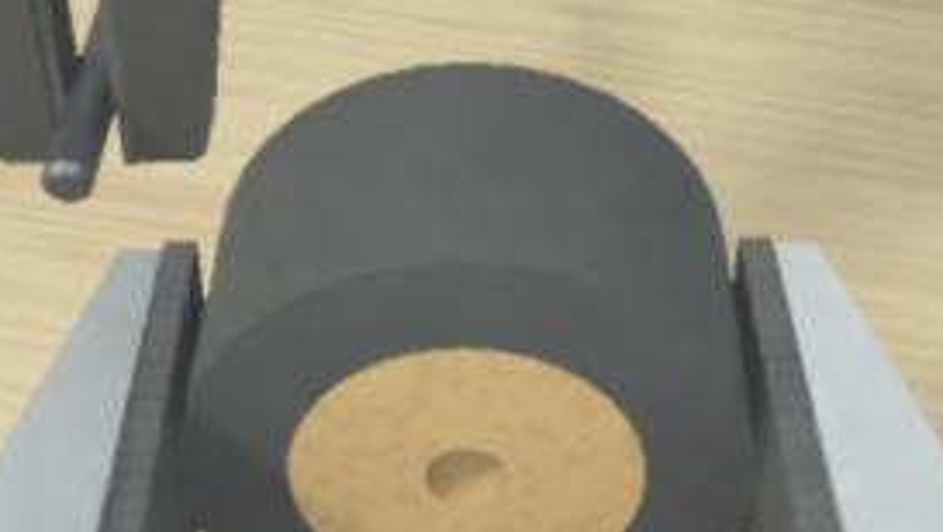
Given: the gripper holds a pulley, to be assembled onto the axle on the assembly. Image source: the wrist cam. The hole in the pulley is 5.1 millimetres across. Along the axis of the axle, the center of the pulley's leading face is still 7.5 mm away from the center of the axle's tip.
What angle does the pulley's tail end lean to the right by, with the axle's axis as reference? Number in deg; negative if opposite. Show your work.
Leading end at [471, 260]
10 mm back along its center line: [469, 363]
If it were straight, that would be at [471, 361]
The difference has a component of 1.8 px to the left
At about 15.36 px/mm, that's 1.8 / 15.36 = 0.1 mm
Its tail end leans asin(0.1 / 10) = 1° that way, so its leading end points to the right
=> -1
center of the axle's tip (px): [65, 187]
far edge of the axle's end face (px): [64, 201]
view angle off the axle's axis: 40 deg
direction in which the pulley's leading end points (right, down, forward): [0.02, -0.59, 0.81]
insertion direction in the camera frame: [0.01, -0.57, 0.82]
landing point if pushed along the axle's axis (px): [472, 192]
